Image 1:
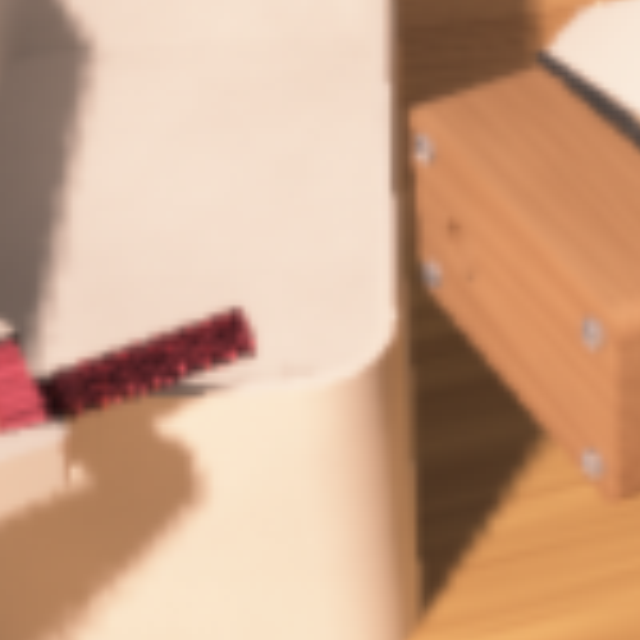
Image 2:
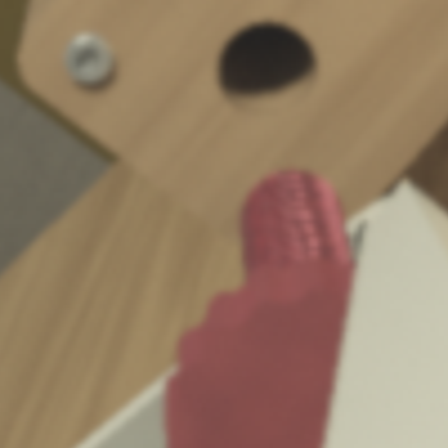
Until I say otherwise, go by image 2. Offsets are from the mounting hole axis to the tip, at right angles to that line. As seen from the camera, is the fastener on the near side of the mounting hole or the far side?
far
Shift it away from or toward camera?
Toward
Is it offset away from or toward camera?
Away
